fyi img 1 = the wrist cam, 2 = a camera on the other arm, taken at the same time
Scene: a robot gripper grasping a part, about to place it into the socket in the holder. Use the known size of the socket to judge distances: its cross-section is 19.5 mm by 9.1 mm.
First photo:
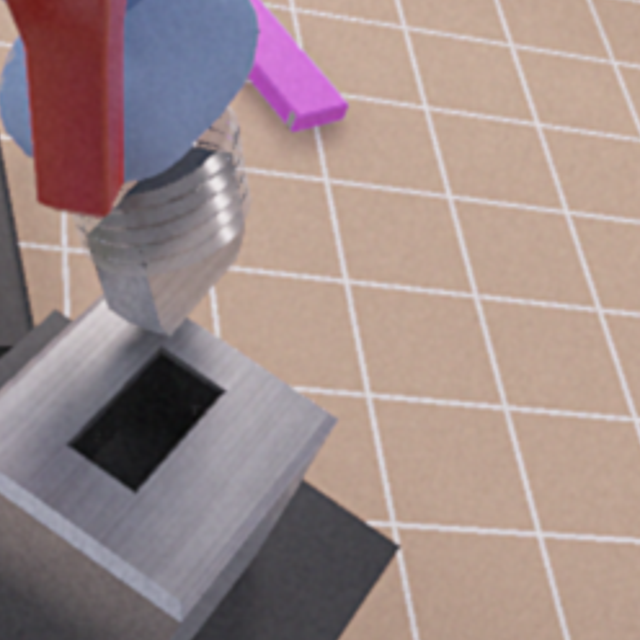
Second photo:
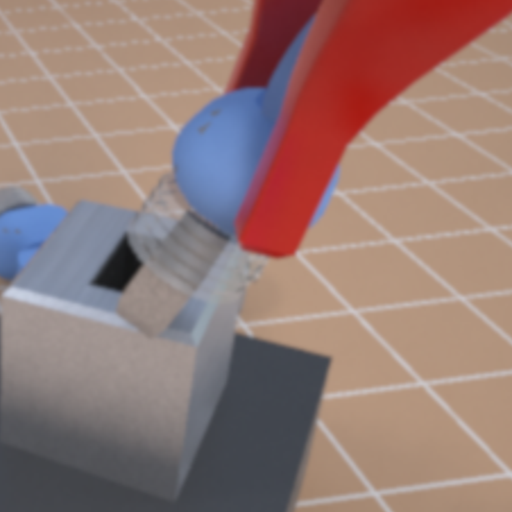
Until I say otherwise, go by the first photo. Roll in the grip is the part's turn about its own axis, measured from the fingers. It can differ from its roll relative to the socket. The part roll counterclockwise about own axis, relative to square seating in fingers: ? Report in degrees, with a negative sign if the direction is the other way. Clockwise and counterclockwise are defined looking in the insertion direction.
-20
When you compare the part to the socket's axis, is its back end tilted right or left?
Left
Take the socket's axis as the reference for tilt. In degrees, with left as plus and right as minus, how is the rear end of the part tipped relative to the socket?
+26°
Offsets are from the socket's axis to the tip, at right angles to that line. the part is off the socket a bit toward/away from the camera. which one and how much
away, 18.3 mm
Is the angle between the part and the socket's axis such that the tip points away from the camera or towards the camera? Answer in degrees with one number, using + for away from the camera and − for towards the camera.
0
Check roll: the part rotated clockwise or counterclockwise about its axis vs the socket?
Clockwise
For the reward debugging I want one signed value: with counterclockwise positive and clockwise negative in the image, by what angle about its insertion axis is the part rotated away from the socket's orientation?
-2°
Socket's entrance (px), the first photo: [149, 416]
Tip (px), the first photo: [182, 290]
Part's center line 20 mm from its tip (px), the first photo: [148, 150]
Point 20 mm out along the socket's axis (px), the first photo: [191, 301]
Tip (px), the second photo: [146, 307]
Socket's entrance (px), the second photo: [134, 262]
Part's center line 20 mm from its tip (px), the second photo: [217, 214]
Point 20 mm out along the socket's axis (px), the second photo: [144, 163]
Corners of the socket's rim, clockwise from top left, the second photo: [127, 232], [175, 242], [143, 296], [91, 283]
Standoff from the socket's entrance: 3.1 mm
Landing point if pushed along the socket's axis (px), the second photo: [144, 322]
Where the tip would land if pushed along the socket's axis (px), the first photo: [176, 307]
